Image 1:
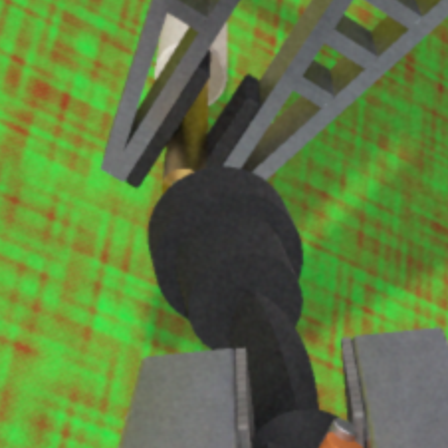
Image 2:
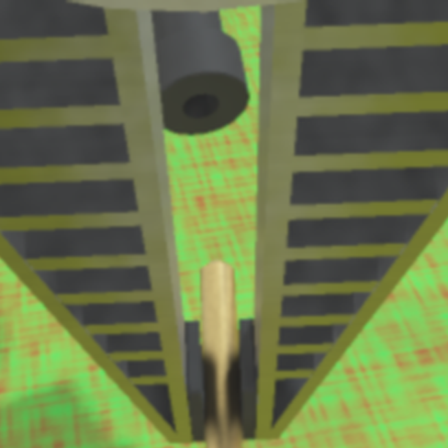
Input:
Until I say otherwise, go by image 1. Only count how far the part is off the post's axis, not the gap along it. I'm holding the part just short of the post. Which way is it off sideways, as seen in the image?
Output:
Right.
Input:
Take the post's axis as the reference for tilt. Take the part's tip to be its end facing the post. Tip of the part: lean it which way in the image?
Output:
Right
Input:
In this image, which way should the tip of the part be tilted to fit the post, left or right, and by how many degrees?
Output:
Right, 8 degrees
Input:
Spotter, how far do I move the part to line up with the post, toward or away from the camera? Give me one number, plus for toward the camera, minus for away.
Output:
-5.3 mm
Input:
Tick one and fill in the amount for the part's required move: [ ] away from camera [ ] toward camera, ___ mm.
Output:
Away from camera, 5.3 mm
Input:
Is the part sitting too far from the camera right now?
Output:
No
